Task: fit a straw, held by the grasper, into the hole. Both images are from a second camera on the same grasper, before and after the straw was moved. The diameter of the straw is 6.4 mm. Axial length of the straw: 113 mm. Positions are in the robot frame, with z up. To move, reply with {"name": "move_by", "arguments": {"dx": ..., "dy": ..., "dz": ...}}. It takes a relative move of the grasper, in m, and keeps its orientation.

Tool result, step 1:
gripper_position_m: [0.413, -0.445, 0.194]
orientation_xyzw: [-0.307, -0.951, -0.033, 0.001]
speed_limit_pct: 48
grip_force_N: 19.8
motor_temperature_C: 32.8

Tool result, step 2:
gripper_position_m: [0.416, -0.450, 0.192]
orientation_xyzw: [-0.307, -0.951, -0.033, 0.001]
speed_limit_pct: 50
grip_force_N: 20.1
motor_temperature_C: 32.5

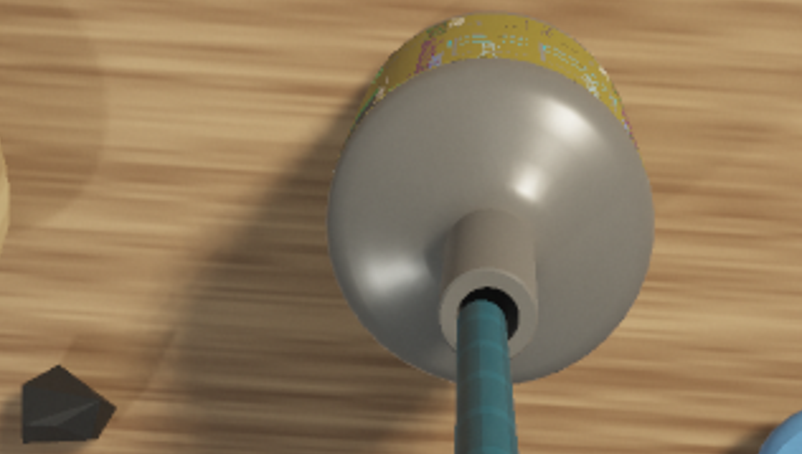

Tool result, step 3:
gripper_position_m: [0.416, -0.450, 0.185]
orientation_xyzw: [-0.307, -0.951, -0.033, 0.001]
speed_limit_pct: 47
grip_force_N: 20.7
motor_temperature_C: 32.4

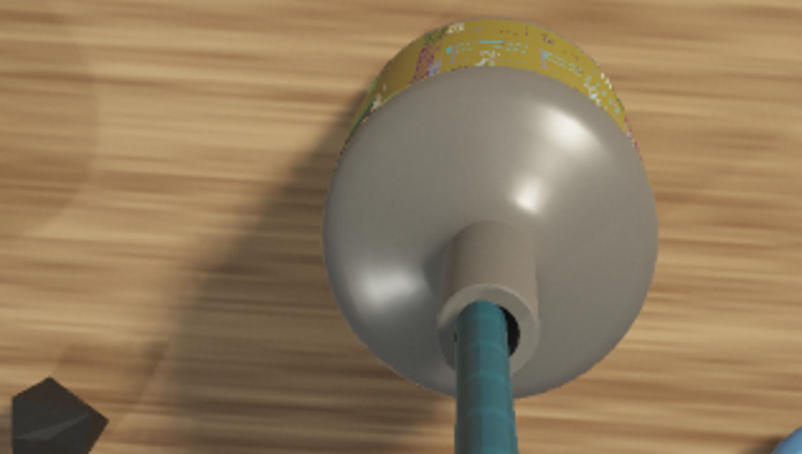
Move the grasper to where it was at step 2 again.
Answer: {"name": "move_by", "arguments": {"dx": 0.000, "dy": 0.000, "dz": 0.007}}
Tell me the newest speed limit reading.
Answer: 47%
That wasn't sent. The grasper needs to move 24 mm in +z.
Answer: {"name": "move_by", "arguments": {"dx": 0.000, "dy": 0.000, "dz": 0.024}}
